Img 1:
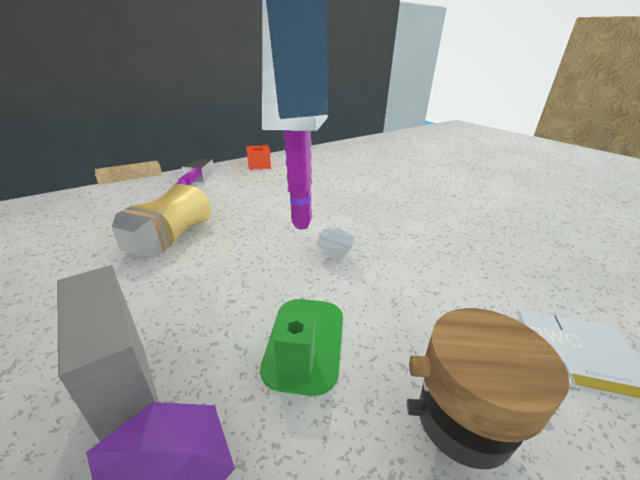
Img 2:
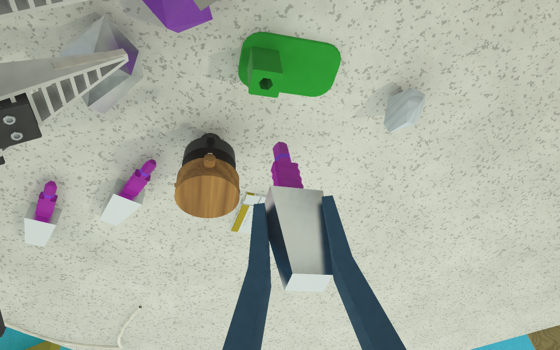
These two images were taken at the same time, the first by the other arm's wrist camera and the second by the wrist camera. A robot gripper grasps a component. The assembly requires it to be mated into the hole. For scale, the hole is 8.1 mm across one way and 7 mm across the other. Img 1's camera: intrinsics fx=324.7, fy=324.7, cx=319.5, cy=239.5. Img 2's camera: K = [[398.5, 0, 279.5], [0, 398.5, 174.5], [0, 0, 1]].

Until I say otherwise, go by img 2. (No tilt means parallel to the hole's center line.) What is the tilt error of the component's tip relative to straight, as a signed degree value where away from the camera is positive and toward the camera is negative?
+1.9°

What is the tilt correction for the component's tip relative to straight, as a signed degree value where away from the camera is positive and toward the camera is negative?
-1.9°

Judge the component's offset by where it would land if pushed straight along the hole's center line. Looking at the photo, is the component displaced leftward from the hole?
No

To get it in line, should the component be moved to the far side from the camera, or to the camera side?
To the camera side, 3.5 mm.

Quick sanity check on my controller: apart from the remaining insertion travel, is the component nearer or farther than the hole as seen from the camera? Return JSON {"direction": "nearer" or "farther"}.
{"direction": "farther"}

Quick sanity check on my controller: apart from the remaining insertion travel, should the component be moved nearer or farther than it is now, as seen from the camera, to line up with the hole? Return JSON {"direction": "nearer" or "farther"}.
{"direction": "nearer"}

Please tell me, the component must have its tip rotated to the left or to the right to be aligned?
To the right.
